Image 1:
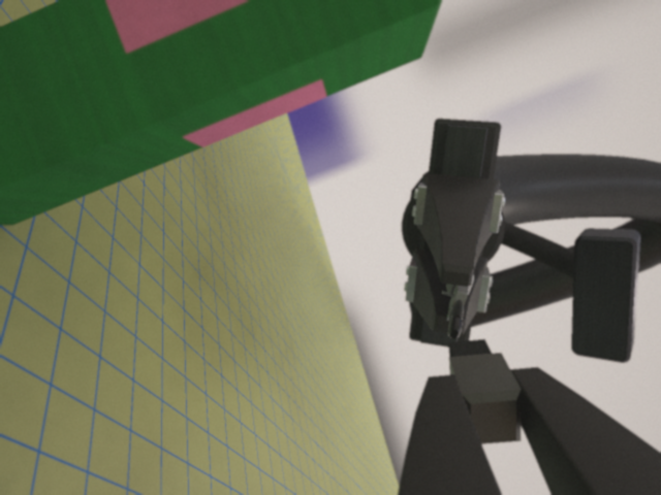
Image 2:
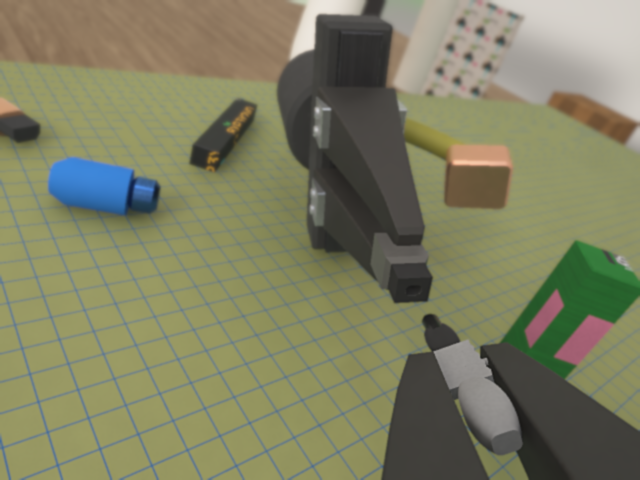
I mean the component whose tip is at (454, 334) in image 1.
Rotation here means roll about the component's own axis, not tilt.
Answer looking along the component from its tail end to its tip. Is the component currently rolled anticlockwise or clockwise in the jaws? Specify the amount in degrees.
anticlockwise, 11°
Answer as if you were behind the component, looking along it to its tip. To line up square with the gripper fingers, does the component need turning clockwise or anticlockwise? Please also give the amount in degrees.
clockwise, 11°
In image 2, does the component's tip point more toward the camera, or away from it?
away
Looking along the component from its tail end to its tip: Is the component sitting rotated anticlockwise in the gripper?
yes
